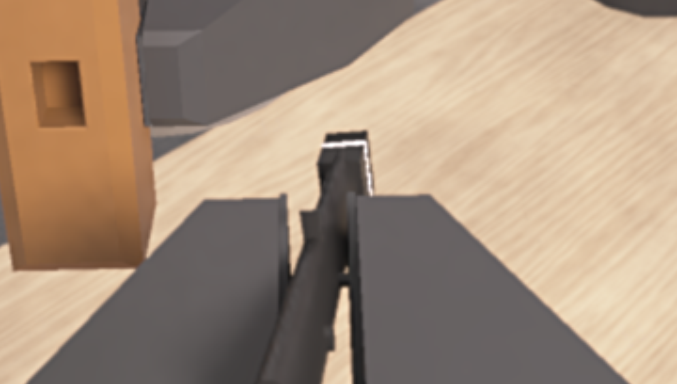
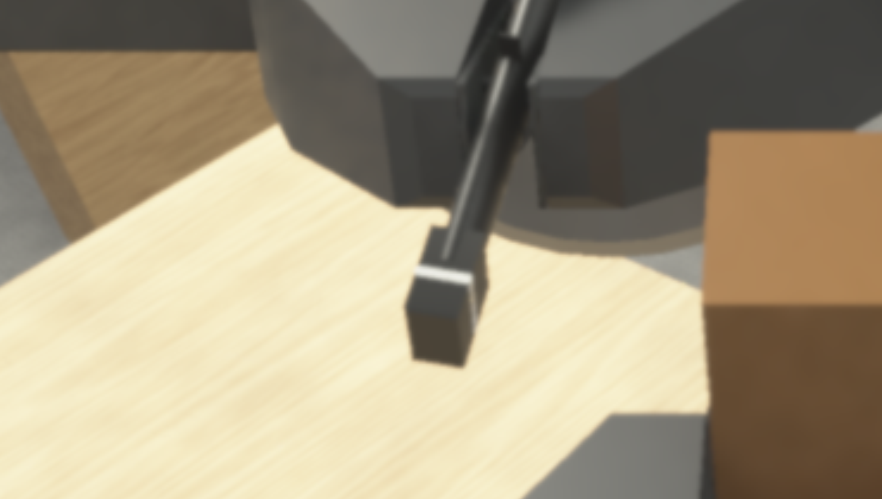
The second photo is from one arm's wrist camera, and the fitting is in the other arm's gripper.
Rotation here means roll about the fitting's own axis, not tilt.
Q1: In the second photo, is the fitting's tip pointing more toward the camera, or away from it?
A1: Toward
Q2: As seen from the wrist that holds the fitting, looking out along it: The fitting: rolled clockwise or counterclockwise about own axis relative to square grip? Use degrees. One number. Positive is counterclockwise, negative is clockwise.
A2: 6
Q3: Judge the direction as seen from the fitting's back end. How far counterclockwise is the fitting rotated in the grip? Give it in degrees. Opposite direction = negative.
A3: 6
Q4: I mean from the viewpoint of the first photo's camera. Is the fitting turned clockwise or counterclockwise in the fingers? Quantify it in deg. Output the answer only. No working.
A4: Counterclockwise, 6 degrees
